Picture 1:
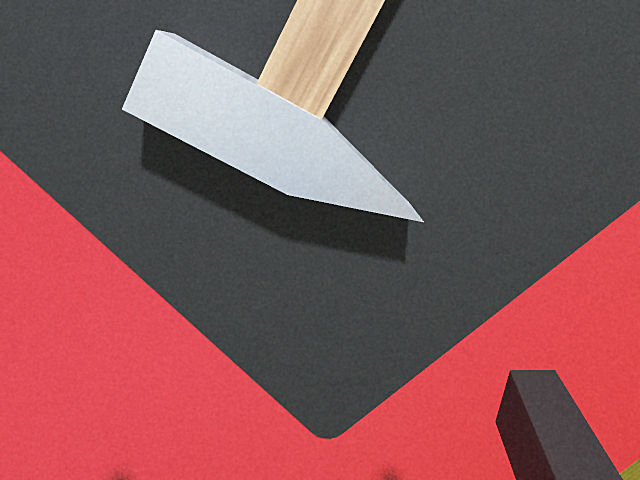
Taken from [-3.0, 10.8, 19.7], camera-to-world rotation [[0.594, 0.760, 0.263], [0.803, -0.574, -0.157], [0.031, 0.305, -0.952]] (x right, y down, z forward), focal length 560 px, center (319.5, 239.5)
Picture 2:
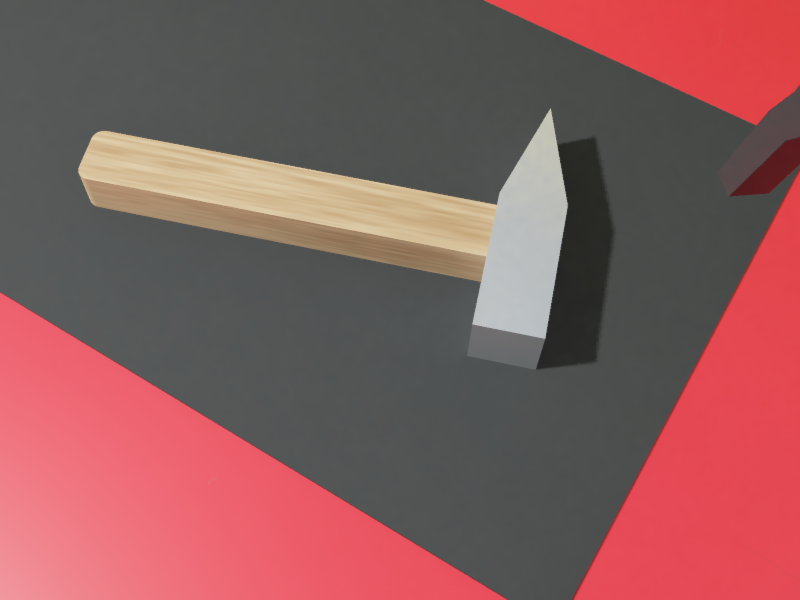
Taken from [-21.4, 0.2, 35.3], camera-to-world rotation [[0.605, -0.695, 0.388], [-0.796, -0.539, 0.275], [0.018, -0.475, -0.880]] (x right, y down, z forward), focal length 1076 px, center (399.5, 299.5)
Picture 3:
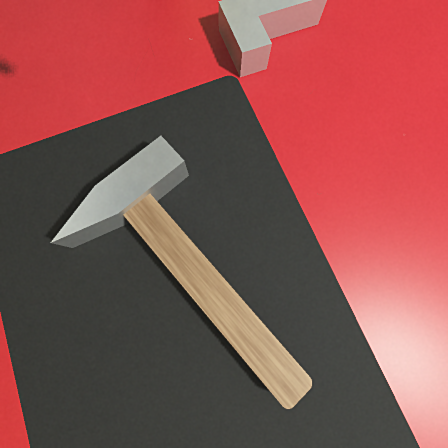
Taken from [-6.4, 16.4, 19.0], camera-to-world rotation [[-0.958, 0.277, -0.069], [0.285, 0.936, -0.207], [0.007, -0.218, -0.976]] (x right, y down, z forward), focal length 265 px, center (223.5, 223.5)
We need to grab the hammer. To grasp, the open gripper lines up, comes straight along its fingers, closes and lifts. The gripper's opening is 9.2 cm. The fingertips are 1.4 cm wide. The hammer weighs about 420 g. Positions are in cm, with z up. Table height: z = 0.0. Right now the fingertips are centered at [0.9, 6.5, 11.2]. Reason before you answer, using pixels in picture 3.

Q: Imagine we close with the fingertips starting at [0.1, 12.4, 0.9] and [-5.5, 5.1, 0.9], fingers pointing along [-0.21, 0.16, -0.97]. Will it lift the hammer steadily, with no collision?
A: Open fingertips: [115, 254] and [168, 140]
Their height above the table: 0.9 cm
Way in: clear.
The fingers overlap it by 1.9 cm from their tips.
Width at the pads: 6.8 cm
Once gripped, the pads press on it about 15° from head-on.
Weight: about 420 g
Center of mass: [139, 199]
The pads can hold that.
Answer: Yes.
